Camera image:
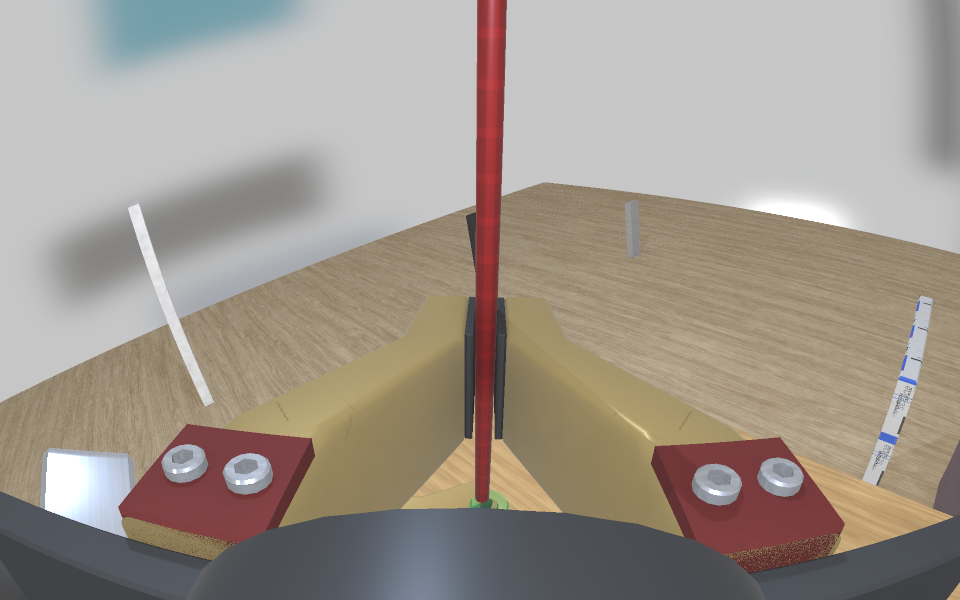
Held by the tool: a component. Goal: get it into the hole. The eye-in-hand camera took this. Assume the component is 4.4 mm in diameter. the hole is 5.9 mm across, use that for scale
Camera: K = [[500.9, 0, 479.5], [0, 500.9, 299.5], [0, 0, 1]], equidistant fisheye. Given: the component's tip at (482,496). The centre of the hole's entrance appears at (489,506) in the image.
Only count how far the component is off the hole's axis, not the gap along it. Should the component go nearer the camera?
Yes
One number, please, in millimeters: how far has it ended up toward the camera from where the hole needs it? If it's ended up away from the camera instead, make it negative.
-3 mm
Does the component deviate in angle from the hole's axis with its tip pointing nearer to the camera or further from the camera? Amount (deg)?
0 degrees
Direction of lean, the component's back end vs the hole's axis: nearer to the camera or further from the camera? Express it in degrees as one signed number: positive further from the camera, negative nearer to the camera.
0
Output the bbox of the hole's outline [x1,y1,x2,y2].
[479, 498, 498, 514]
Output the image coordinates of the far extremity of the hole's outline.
(489,498)
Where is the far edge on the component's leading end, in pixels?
(482,490)
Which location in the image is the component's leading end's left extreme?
(474,496)
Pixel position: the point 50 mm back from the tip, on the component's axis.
(484,391)
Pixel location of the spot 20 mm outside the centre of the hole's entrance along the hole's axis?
(490,472)
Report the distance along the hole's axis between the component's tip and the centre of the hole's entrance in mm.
1 mm
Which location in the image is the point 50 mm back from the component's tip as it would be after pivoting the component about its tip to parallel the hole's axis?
(484,391)
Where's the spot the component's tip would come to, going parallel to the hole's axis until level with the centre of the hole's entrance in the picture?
(481,498)
